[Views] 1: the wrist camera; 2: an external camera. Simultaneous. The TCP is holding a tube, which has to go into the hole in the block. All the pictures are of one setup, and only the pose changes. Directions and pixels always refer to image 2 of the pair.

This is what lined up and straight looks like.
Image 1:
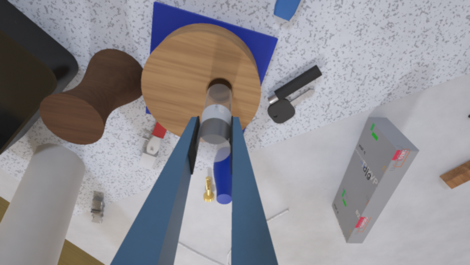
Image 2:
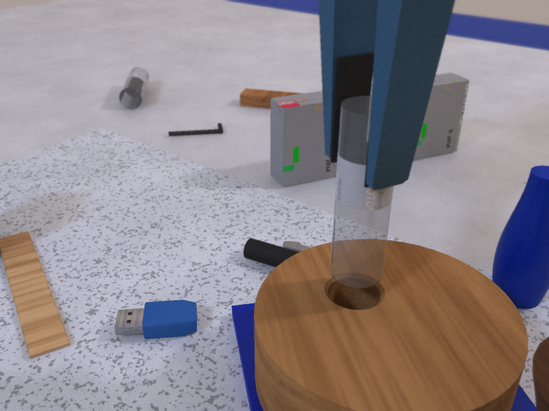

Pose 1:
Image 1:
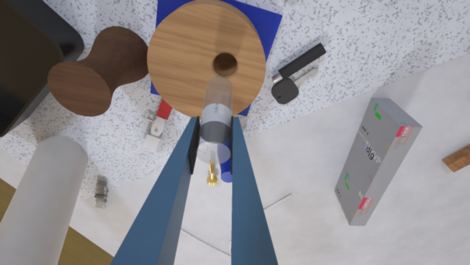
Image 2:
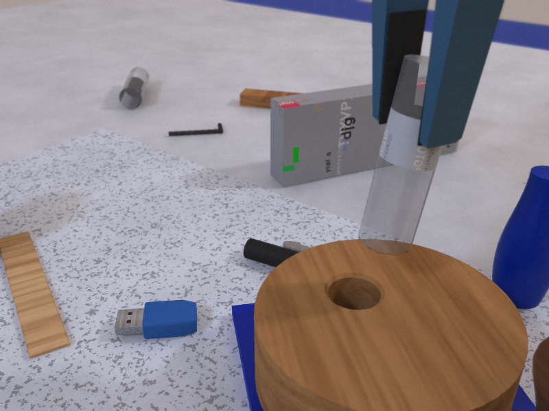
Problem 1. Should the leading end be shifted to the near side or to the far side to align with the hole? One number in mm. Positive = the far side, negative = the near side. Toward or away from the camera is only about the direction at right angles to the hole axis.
-3
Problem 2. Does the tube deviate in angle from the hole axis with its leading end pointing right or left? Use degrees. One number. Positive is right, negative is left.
-8
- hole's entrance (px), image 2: (354, 290)
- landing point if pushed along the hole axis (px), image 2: (378, 289)
